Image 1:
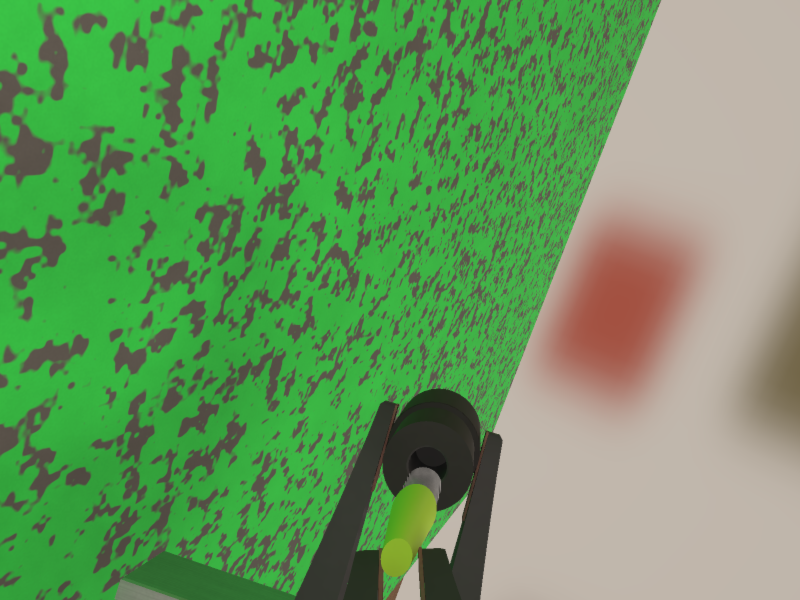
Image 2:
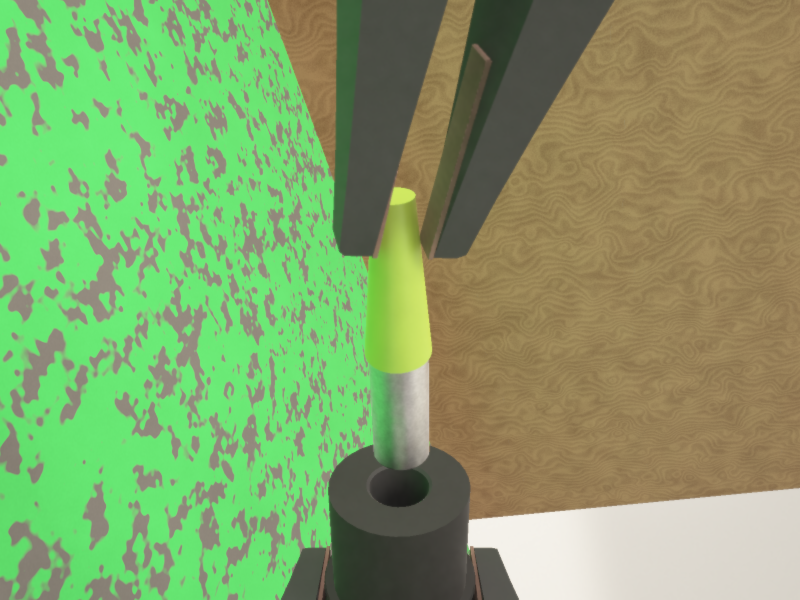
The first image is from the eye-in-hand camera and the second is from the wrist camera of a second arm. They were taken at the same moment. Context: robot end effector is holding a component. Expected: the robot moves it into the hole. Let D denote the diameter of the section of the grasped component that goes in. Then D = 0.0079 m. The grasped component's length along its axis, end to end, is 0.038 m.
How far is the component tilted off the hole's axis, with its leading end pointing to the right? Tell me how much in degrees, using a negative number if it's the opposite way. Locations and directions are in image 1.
1

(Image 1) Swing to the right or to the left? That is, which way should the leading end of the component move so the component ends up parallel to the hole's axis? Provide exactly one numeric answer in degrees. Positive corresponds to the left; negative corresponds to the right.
1

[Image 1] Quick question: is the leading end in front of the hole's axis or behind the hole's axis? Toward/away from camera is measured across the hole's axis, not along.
behind

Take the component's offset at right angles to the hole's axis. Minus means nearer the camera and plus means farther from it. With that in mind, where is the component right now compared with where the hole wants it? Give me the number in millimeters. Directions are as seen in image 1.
+1.9 mm

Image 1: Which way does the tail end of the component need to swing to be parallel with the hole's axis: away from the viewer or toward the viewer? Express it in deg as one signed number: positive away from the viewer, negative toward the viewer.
-2

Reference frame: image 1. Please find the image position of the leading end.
(423, 484)

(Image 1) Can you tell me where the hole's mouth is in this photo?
(427, 466)

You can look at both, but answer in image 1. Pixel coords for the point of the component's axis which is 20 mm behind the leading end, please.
(411, 517)

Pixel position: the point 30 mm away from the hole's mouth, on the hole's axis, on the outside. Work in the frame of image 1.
(413, 509)

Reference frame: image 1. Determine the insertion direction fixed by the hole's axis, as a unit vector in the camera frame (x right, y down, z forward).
[0.13, -0.01, 0.99]

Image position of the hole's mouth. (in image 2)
(399, 484)

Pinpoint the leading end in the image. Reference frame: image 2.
(401, 452)

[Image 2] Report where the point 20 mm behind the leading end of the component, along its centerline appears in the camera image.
(397, 329)

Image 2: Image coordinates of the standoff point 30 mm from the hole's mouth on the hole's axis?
(397, 301)

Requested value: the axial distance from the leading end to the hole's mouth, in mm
7.3

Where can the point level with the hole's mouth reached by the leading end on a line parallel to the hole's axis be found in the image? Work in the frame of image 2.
(401, 493)

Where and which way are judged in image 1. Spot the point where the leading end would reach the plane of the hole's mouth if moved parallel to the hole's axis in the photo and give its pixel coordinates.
(426, 475)

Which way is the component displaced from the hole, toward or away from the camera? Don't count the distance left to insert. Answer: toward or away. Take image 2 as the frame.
toward

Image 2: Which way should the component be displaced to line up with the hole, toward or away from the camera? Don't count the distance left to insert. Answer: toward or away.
away
